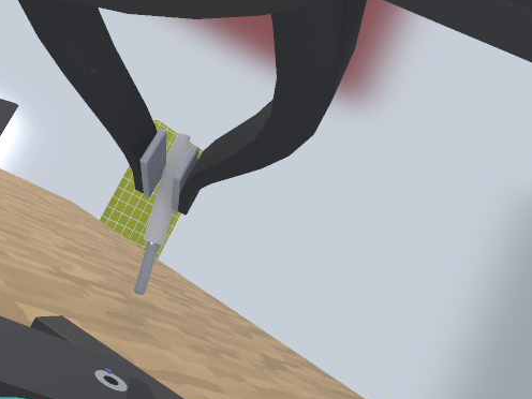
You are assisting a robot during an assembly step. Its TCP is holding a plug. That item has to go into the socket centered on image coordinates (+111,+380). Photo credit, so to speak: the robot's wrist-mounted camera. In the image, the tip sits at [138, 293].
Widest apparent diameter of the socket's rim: 17 px
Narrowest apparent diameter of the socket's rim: 6 px
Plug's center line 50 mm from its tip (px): [178, 155]
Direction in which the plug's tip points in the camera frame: [-0.26, 0.95, -0.14]
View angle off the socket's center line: 71°
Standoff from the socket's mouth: 17.1 mm
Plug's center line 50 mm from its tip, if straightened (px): [204, 165]
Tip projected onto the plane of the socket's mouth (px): [114, 340]

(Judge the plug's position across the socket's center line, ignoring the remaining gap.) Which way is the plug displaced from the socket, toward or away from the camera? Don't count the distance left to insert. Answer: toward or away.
away

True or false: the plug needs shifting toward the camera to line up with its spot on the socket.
True

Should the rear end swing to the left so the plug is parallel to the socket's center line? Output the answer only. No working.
No

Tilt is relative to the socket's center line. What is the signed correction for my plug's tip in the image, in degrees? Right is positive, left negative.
-12°

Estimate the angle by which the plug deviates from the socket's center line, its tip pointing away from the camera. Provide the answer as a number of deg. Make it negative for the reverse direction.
+1

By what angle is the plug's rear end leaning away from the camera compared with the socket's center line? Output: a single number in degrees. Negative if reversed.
-1
